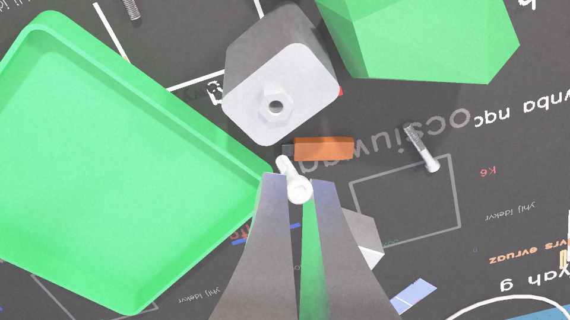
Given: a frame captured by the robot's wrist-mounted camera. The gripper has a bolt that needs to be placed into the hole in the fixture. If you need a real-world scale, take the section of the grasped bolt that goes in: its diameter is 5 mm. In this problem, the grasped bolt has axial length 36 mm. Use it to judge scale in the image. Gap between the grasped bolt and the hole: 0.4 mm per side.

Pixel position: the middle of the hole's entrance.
(275, 107)
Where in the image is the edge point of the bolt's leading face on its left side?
(275, 162)
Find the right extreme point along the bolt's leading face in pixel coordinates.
(289, 160)
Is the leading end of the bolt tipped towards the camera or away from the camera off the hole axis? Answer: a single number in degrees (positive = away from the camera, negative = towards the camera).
21
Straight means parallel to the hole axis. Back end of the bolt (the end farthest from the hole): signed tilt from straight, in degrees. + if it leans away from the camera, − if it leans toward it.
-21°
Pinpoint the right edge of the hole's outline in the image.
(283, 107)
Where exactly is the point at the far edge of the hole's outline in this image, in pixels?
(276, 114)
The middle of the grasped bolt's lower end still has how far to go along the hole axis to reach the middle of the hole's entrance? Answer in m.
0.0288 m
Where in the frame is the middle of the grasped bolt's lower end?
(282, 161)
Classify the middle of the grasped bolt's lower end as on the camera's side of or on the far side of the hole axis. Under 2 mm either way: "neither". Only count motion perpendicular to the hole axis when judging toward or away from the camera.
far side
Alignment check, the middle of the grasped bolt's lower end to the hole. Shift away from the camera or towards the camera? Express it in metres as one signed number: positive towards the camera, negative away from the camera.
0.0059
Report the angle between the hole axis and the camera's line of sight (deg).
29
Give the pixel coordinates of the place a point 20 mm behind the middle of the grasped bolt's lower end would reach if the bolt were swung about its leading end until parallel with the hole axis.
(285, 197)
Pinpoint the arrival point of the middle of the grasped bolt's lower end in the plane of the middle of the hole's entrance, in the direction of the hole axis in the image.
(278, 120)
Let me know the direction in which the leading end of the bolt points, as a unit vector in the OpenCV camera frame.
[-0.14, -0.23, 0.96]
